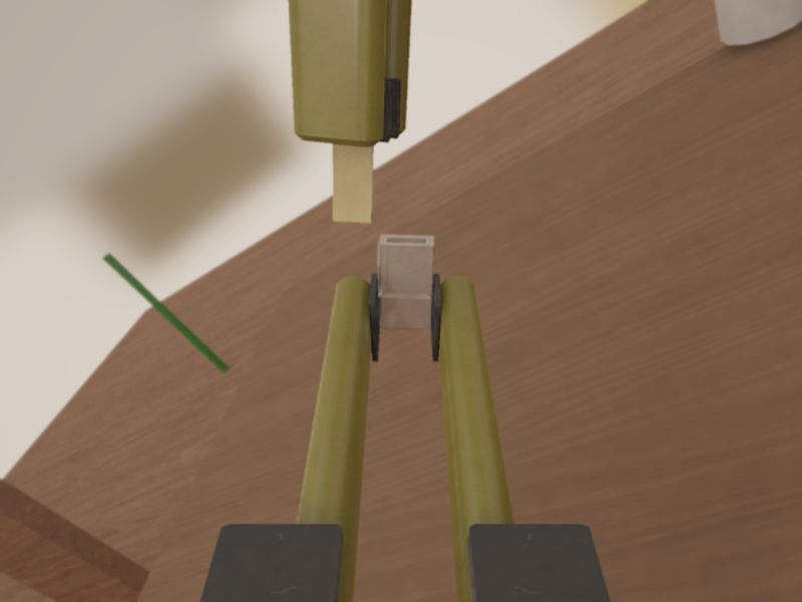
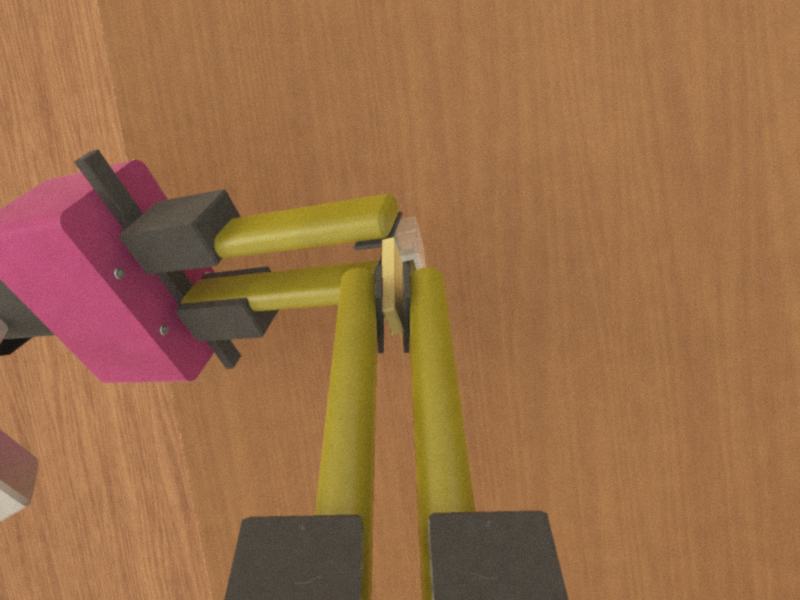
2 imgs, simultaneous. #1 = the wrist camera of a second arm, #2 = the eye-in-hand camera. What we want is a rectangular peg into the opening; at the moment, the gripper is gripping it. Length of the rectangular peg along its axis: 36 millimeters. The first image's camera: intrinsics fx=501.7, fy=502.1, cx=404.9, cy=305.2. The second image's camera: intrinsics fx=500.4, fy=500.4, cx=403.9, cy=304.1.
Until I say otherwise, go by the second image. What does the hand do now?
Tilt the rectangular peg's rear end 3 deg toward the viewer, pivoting on its leading end. Shift the rectangular peg 6.2 mm to the right and 14.3 mm away from the viewer. Then push it straight in.

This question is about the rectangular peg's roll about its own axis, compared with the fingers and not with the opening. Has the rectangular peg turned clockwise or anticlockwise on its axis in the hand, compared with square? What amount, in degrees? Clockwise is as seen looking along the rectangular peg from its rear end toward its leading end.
anticlockwise, 16 deg
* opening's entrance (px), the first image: (406,240)
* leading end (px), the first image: (352,221)
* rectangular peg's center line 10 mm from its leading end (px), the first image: (353,186)
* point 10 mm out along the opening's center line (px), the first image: (406,206)
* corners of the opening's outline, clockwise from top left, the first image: (387,237), (426,238), (425,243), (386,242)
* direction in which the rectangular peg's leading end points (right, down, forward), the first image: [-0.06, 0.89, 0.45]
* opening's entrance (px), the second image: (410,273)
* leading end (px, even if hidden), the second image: (392,250)
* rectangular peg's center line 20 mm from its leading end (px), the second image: (392,287)
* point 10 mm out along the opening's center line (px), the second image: (411,289)
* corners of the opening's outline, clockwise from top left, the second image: (400,262), (413,259), (420,284), (408,286)
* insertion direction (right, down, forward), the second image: [-0.02, -0.63, 0.78]
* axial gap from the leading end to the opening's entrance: 6.1 mm
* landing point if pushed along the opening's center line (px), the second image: (392,240)
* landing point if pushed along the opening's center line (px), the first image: (353,242)

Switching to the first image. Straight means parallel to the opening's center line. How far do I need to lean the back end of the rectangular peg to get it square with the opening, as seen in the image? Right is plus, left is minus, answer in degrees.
-3°

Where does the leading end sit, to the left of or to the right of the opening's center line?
left

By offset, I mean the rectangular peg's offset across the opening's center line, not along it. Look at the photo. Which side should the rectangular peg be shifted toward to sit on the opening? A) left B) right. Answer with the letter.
B
